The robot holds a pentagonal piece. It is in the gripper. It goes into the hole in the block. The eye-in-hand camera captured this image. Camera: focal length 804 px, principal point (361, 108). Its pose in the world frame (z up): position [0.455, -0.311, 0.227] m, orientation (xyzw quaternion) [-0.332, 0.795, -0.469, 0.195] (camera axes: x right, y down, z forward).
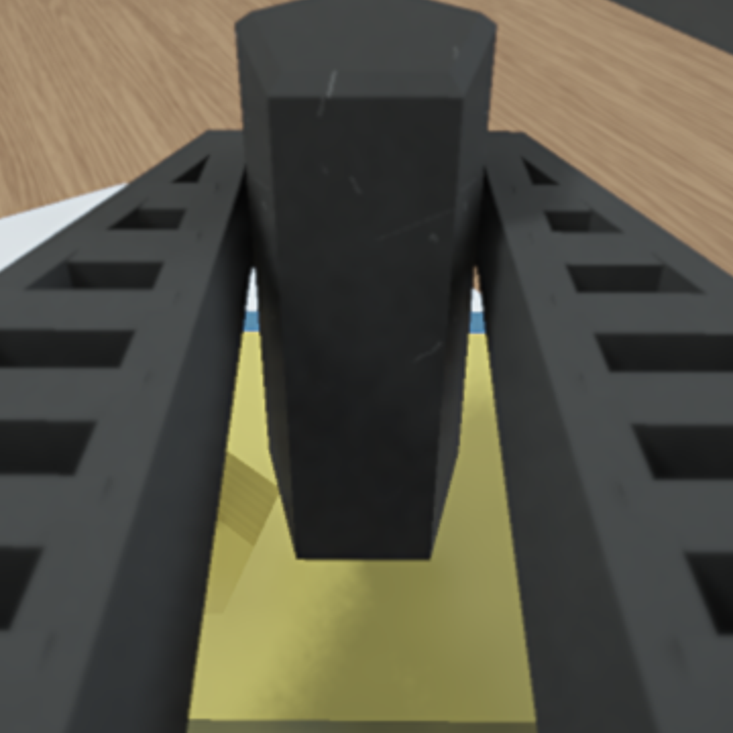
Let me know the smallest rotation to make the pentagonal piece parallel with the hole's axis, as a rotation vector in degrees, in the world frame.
[0, 0, 0]
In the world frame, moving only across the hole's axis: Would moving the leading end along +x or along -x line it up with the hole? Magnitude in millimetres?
+x, 16.6 mm
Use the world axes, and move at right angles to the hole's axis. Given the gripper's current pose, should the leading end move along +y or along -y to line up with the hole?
+y
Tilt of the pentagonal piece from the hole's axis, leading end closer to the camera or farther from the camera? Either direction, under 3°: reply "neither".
neither
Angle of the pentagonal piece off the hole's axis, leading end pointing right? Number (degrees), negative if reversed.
0.0
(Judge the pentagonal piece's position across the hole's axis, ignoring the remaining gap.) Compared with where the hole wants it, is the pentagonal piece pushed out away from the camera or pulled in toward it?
Pulled in
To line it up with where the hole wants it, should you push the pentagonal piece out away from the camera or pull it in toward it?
Push out
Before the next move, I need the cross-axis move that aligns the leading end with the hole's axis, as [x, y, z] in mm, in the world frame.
[16.6, 13.5, 0.0]
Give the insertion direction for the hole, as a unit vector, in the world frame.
[0.00, 0.00, -1.00]
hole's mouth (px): (171, 519)
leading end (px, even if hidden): (363, 486)
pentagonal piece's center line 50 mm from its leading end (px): (365, 43)
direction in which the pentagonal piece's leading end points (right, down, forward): [0.00, 0.88, 0.48]
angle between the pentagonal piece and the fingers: 91.8°
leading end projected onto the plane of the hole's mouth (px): (363, 539)
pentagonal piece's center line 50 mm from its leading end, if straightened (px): (365, 43)
